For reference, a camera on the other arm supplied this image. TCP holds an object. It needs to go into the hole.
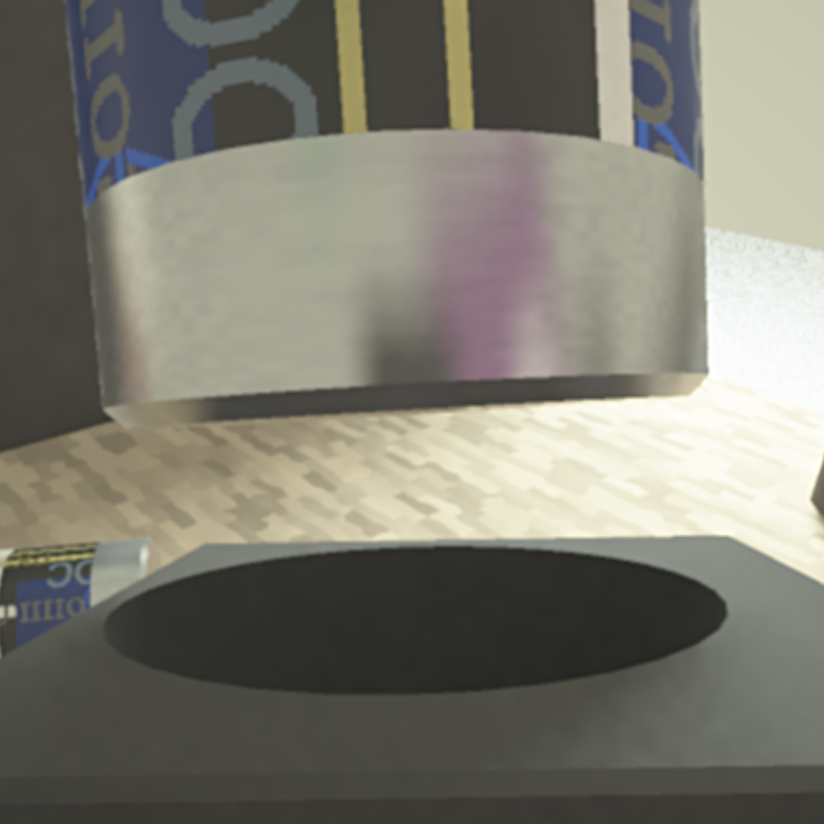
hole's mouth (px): (419, 595)
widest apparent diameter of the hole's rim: 623 px
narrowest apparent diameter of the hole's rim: 147 px
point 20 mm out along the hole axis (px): (415, 416)
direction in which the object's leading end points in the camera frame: [0.06, 0.99, 0.09]
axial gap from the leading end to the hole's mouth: 20.3 mm
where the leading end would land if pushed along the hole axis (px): (417, 594)
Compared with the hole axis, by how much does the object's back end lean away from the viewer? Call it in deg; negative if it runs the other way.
1.3
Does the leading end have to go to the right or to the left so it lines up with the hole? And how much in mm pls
right, 0.3 mm
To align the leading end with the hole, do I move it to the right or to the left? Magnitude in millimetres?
right, 0.3 mm
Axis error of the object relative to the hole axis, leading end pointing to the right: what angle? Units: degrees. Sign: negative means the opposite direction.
2.1
